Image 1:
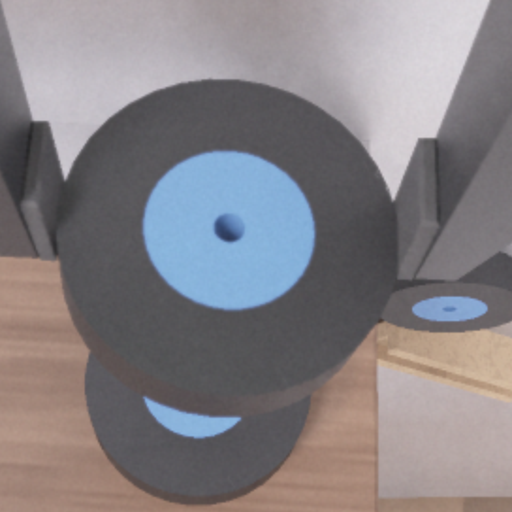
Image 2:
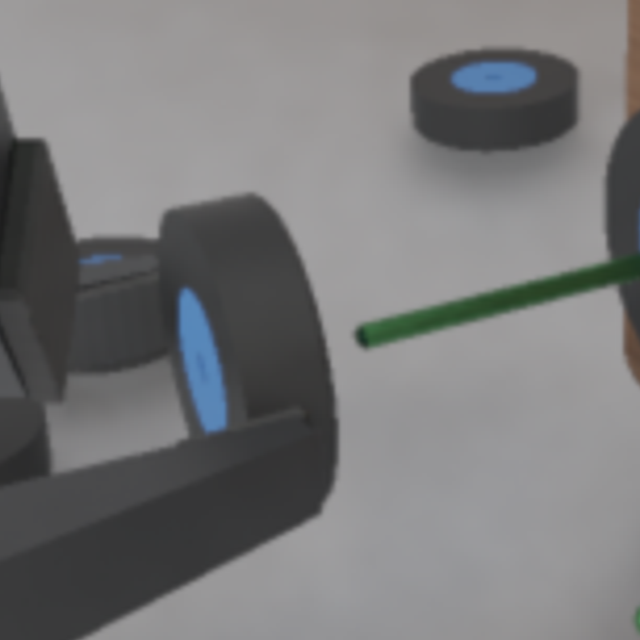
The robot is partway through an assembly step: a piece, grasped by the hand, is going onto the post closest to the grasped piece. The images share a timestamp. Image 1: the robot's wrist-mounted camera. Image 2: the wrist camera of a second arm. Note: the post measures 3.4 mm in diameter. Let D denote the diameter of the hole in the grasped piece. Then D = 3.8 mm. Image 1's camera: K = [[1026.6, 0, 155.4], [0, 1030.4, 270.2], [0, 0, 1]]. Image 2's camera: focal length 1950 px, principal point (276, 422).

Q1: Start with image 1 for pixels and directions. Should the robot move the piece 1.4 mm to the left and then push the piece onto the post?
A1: Not yet. Tilt the piece's rear end 4° to the left, pivoting on its leading end. Then make that move, and guide it straight on.
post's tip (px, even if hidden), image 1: (205, 287)
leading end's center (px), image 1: (219, 262)
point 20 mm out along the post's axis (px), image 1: (210, 226)
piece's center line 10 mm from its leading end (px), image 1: (228, 231)
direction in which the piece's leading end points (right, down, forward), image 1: [-0.05, 0.36, 0.93]
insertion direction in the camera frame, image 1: [0.02, 0.37, 0.93]
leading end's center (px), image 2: (286, 350)
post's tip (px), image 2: (357, 338)
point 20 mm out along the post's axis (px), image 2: (209, 376)
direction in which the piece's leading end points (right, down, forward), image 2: [0.95, -0.22, 0.23]
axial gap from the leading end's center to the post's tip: 9.1 mm
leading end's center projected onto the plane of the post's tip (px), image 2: (352, 333)
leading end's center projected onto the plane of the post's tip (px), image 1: (216, 288)
